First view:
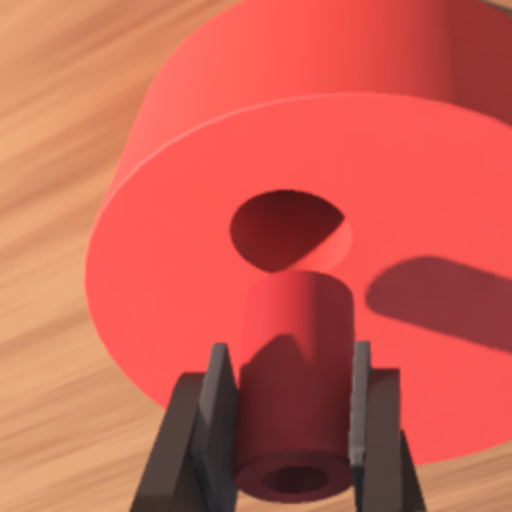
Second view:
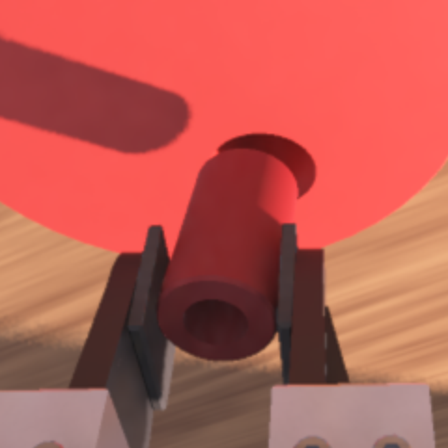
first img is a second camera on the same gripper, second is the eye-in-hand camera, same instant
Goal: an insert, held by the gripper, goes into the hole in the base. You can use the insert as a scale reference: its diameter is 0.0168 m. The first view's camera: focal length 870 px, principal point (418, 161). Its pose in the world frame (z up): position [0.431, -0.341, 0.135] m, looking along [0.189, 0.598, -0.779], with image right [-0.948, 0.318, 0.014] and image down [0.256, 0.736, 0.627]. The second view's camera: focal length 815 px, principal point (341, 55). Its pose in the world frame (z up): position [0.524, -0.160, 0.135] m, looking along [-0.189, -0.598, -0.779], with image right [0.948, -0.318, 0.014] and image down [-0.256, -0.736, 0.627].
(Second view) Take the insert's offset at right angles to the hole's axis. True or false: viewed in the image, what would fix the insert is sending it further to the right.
True
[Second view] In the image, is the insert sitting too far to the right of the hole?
No
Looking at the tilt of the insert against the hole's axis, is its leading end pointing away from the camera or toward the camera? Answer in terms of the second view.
Away
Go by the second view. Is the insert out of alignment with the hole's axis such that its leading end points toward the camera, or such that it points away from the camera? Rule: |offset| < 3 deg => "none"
Away
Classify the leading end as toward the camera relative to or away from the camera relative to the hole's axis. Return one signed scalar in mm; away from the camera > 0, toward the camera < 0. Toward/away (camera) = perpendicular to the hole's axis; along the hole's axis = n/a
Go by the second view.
-5
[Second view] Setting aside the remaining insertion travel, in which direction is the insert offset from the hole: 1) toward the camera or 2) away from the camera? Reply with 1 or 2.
1
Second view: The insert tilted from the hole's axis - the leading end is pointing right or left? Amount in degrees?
Right, 4.8 deg
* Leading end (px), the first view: (299, 301)
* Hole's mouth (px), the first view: (290, 235)
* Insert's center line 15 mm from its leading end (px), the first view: (297, 391)
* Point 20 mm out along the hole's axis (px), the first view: (276, 334)
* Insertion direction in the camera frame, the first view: [-0.01, -0.63, 0.78]
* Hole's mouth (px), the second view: (262, 171)
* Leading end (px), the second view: (246, 189)
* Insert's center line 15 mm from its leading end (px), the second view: (231, 254)
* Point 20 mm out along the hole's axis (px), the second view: (254, 264)
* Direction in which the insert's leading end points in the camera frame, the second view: [0.05, -0.50, 0.86]
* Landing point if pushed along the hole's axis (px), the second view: (250, 150)
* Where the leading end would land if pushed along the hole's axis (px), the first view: (304, 259)
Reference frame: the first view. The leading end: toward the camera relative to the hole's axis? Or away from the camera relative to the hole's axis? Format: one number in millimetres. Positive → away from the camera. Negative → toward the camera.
+5
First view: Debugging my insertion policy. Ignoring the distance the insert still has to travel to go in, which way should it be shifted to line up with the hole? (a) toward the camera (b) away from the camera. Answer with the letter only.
a
